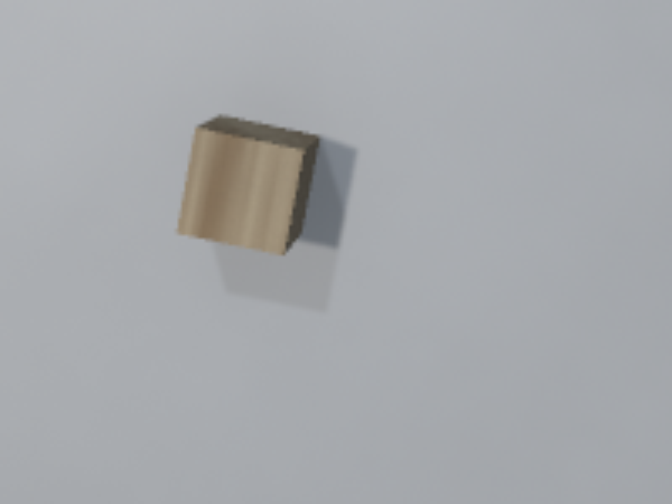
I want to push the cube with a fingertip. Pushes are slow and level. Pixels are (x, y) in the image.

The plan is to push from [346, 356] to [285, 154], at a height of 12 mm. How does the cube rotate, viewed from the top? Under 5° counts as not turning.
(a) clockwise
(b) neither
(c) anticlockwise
c
